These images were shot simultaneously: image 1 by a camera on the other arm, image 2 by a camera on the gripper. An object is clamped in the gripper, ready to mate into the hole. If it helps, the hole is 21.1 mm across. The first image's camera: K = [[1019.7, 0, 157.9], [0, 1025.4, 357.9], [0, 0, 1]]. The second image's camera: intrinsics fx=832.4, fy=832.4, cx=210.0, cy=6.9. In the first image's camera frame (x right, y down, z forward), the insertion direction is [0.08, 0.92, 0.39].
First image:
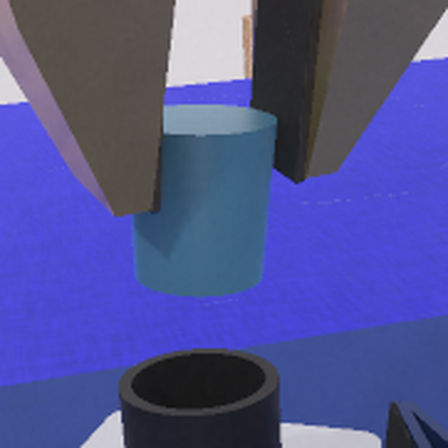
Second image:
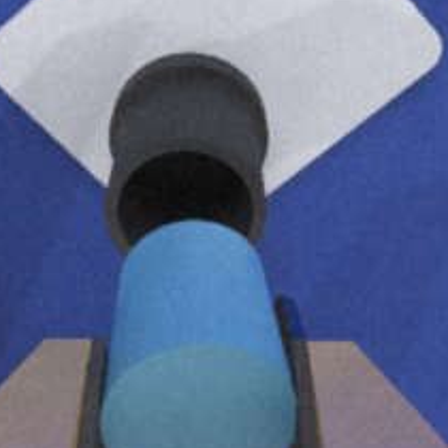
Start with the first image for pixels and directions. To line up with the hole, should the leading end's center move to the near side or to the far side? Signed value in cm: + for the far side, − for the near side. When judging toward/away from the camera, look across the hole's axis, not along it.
-0.1
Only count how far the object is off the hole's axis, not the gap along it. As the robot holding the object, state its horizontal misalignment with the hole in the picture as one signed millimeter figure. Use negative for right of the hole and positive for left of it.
-1 mm
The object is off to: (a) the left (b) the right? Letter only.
b
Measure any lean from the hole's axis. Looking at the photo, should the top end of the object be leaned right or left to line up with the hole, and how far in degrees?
Left, 4°
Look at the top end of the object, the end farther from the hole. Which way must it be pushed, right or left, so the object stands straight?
Left
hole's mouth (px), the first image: [198, 379]
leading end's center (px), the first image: [198, 274]
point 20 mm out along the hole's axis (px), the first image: [189, 257]
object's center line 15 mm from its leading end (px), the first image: [199, 175]
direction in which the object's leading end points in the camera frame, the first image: [0.01, 0.91, 0.41]
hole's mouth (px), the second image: [185, 211]
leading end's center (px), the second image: [192, 280]
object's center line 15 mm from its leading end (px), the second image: [196, 365]
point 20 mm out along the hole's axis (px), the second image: [181, 294]
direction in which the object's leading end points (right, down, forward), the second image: [-0.06, -0.36, 0.93]
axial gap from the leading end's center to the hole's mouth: 1.7 cm
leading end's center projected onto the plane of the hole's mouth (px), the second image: [193, 212]
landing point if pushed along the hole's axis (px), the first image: [205, 377]
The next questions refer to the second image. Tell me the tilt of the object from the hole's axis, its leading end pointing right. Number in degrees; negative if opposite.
-3
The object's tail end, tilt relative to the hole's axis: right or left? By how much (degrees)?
right, 3°
